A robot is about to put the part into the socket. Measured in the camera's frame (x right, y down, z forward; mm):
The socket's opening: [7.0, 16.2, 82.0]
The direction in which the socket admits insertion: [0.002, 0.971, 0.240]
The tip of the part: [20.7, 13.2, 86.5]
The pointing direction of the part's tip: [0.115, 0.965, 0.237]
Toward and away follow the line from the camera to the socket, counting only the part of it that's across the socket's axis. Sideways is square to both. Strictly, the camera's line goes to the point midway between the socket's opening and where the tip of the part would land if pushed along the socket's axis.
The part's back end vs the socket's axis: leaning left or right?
left
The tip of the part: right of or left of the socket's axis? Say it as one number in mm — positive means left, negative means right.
-13
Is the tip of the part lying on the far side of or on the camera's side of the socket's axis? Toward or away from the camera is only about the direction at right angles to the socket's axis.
far side
